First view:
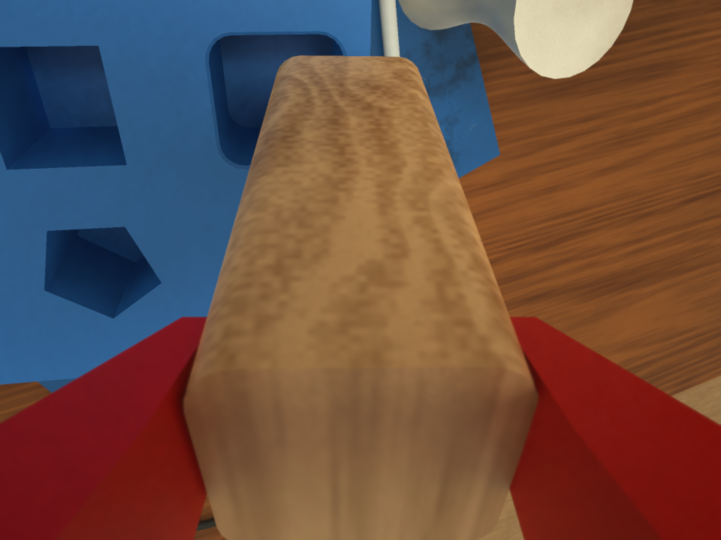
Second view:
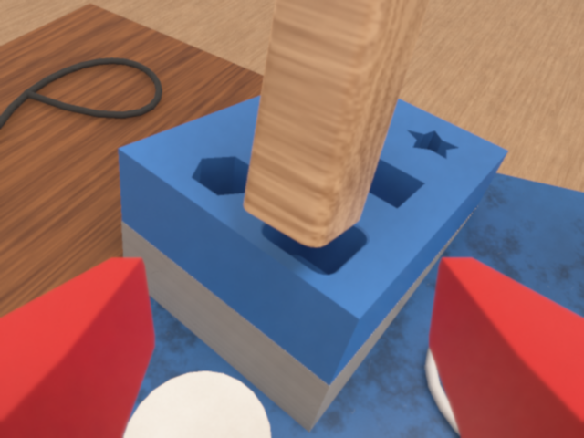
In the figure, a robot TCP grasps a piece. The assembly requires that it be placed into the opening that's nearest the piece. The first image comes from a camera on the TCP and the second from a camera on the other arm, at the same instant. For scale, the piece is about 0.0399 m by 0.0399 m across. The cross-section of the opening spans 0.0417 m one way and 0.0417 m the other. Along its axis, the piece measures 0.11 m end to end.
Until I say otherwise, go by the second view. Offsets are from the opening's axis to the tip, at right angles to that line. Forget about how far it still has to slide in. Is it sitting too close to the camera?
Yes
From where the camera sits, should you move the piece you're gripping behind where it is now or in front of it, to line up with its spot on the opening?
Behind
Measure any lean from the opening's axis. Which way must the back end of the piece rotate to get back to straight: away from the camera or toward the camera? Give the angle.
Toward the camera, 7.3°
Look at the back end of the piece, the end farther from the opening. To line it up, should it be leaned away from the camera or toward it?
Toward it
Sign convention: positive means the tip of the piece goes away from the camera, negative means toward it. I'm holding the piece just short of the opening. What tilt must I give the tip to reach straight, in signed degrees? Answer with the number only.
7.3
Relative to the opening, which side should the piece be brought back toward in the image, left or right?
Right
